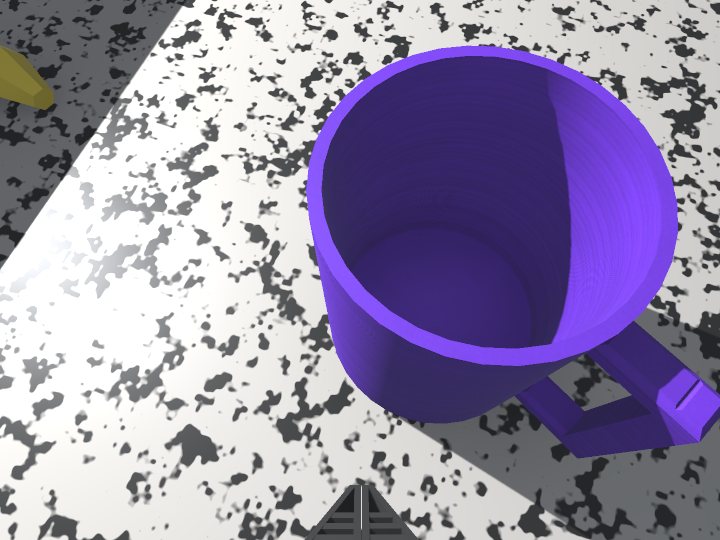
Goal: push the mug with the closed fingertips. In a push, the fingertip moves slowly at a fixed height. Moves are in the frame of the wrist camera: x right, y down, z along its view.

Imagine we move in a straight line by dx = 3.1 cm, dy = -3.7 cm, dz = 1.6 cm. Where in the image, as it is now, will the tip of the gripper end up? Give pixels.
[466, 361]

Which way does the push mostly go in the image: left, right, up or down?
up

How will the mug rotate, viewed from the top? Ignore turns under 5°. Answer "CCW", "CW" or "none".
CCW

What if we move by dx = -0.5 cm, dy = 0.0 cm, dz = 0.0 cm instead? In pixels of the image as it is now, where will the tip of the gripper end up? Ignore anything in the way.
[344, 511]

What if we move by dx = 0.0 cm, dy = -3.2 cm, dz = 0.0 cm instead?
[361, 392]
